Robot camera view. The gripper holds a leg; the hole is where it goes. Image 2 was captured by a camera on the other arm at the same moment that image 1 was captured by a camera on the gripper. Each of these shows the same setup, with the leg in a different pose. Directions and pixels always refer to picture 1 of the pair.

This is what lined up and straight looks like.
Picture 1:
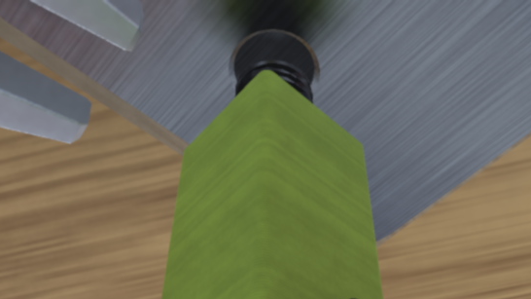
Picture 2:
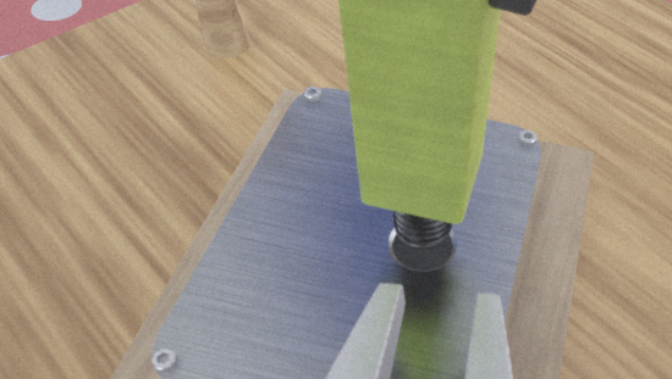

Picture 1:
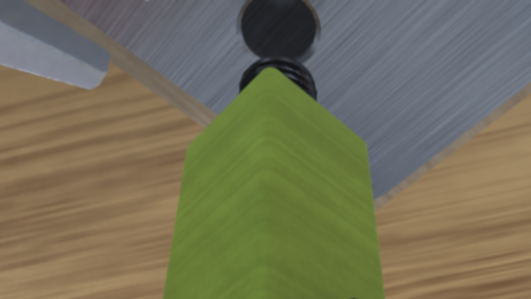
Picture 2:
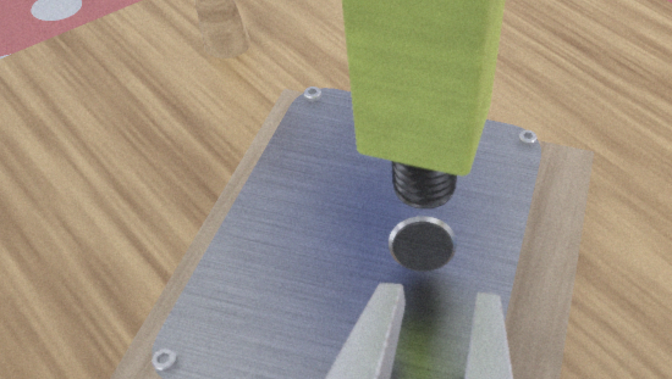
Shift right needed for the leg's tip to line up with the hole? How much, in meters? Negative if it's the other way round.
0.0000
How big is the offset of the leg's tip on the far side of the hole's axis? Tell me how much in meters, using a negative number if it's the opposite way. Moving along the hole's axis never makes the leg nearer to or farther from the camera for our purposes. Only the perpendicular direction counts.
0.0002
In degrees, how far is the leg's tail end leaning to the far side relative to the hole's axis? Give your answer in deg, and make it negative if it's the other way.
0
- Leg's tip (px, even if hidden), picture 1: (278, 89)
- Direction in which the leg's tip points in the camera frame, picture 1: [-0.05, -0.75, 0.66]

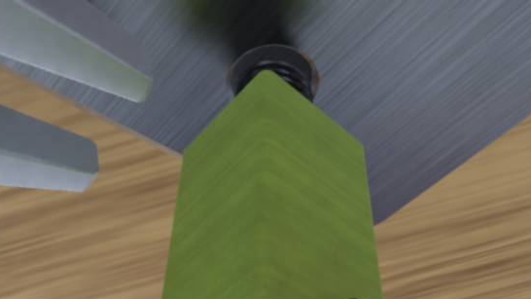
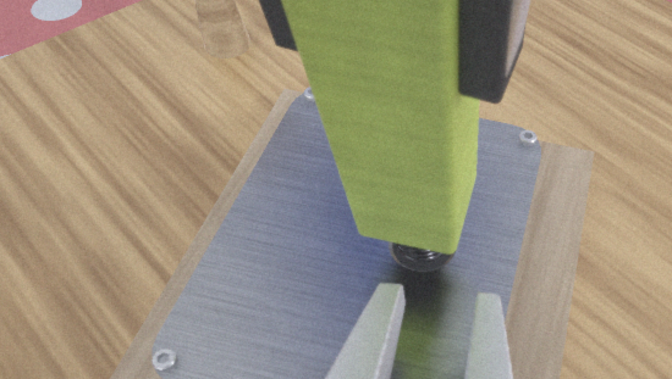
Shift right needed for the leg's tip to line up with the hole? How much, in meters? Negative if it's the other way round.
0.0000
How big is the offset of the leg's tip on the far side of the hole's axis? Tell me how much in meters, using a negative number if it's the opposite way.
0.0000
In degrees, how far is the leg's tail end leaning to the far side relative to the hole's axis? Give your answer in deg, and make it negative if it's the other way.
-9
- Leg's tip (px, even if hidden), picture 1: (274, 92)
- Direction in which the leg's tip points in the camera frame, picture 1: [-0.07, -0.74, 0.67]

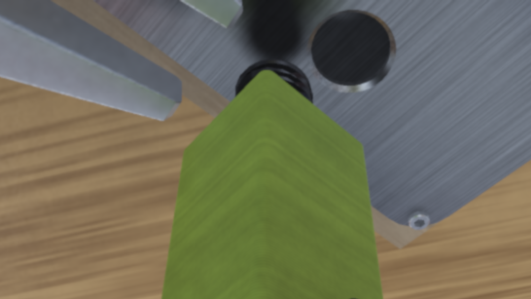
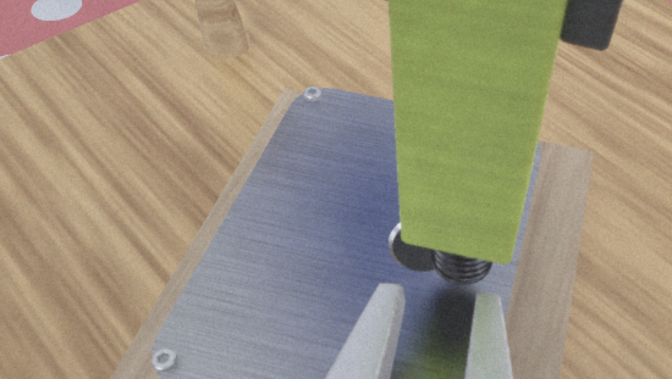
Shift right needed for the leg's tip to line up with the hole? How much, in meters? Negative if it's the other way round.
0.0167
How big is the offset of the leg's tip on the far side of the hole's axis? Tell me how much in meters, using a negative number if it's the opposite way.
0.0015
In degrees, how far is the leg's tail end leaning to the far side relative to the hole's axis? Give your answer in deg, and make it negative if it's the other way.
-1
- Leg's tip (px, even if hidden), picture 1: (274, 92)
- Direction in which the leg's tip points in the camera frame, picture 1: [-0.07, -0.74, 0.67]
